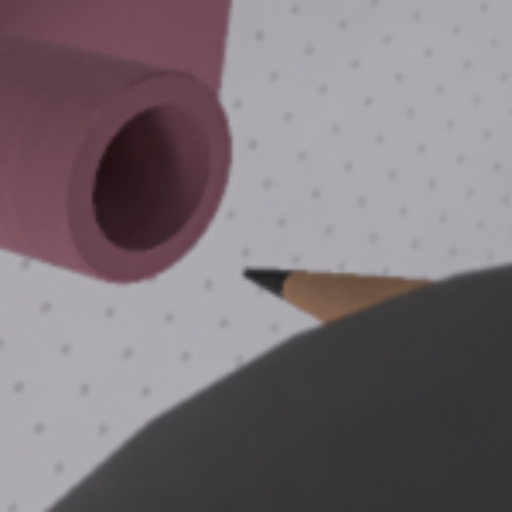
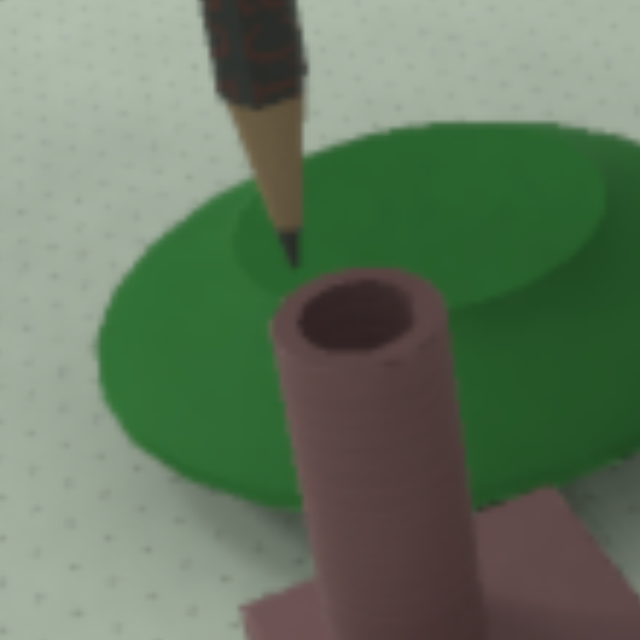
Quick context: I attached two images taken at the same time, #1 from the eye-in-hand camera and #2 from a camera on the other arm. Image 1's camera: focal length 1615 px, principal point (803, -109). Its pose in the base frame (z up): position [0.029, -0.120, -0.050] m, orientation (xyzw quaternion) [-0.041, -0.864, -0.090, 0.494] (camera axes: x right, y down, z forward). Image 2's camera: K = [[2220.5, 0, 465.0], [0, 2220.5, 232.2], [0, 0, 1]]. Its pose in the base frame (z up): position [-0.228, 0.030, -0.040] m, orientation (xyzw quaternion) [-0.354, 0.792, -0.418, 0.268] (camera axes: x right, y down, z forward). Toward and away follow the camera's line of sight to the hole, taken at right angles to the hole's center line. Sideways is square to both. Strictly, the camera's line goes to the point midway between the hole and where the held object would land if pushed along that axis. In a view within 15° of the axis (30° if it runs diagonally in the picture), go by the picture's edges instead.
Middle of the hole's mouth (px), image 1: (154, 177)
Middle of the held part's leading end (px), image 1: (246, 272)
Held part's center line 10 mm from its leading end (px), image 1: (338, 299)
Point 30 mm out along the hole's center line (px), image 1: (431, 252)
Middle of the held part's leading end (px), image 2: (295, 266)
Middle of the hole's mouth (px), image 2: (357, 315)
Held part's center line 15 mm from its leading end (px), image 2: (273, 140)
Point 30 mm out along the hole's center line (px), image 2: (319, 68)
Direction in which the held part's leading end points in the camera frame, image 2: [0.10, 0.82, 0.56]
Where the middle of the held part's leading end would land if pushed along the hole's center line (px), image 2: (308, 344)
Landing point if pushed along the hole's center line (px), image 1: (161, 247)
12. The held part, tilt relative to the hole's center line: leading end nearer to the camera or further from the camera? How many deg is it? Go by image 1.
0.0°
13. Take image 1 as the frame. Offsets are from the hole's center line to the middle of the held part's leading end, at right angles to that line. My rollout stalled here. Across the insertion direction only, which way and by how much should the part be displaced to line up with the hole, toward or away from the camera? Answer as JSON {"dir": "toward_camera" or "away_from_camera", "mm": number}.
{"dir": "toward_camera", "mm": 3.8}
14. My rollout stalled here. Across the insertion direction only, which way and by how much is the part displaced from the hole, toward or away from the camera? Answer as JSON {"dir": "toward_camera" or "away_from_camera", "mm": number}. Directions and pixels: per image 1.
{"dir": "away_from_camera", "mm": 3.8}
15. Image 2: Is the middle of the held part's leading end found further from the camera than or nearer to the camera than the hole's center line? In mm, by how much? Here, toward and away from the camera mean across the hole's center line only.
3.6 mm nearer
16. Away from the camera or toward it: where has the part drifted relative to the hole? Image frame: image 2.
Toward it
